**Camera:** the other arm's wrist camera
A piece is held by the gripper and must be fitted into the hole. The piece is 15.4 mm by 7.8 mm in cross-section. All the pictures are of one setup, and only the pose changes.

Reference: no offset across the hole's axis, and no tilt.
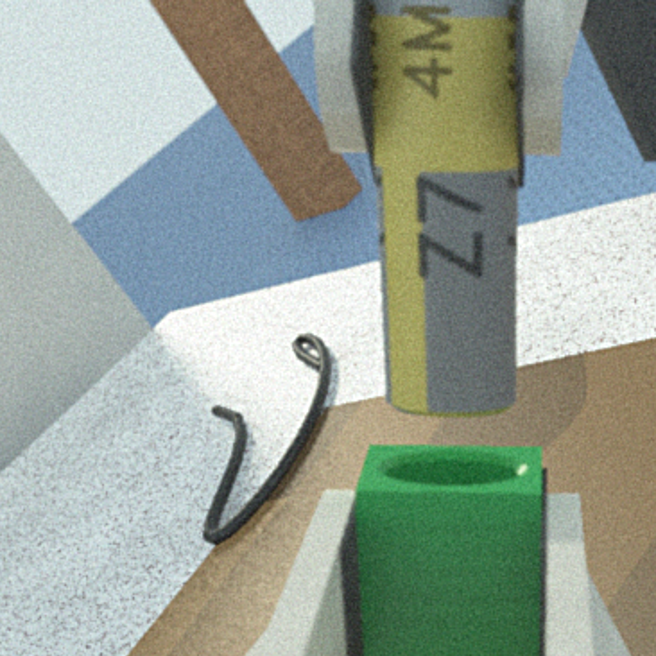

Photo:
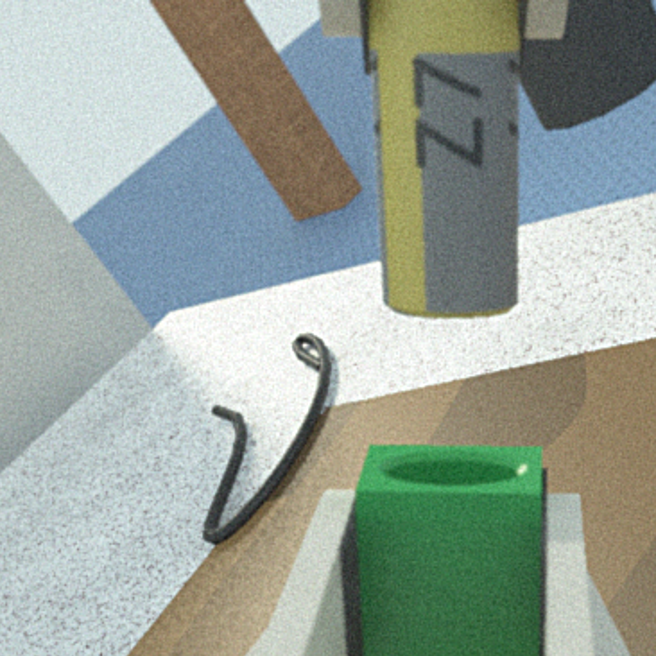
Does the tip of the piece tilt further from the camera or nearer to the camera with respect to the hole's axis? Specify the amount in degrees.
0.3° further
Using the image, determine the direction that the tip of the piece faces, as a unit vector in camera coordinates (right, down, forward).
[-0.01, 0.89, 0.46]
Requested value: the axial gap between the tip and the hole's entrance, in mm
19

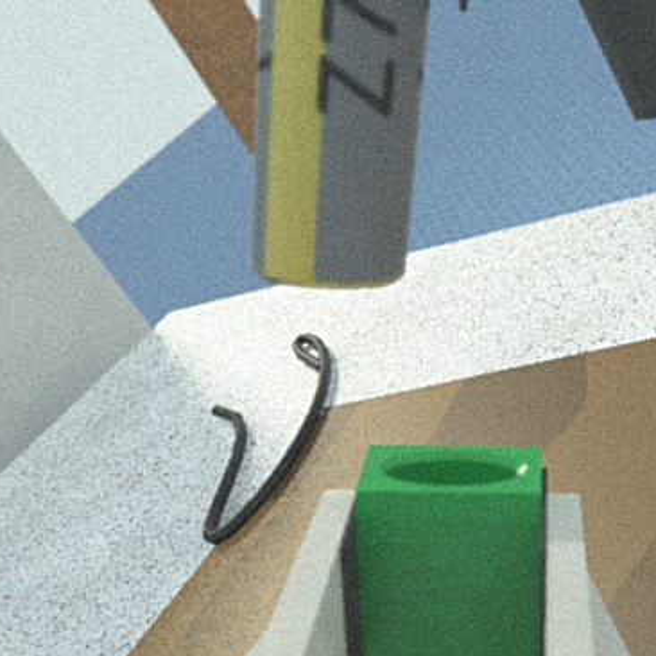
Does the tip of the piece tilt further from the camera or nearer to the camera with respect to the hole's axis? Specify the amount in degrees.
1.4° further
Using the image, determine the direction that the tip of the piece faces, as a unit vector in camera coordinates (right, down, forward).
[-0.14, 0.88, 0.46]
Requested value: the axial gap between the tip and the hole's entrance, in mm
27

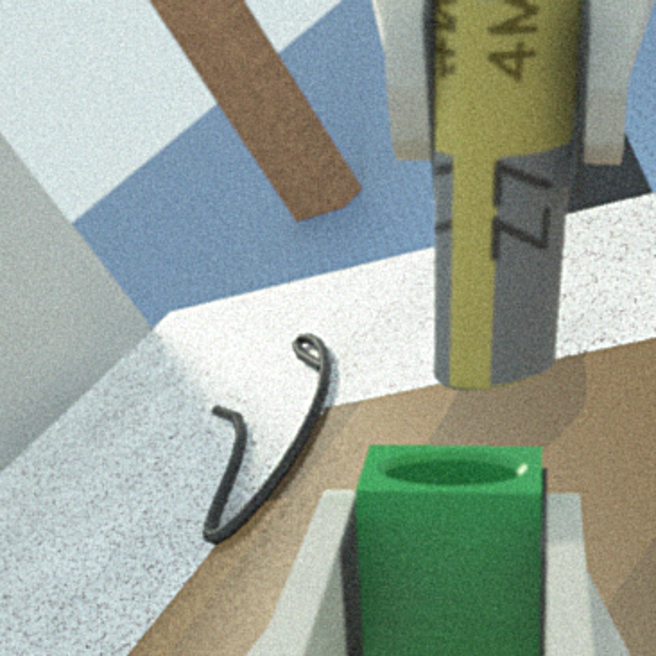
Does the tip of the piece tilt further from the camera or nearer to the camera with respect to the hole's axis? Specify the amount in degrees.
11.0° further
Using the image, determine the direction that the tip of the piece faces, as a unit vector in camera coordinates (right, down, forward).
[-0.06, 0.79, 0.61]
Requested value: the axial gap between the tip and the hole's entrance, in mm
11
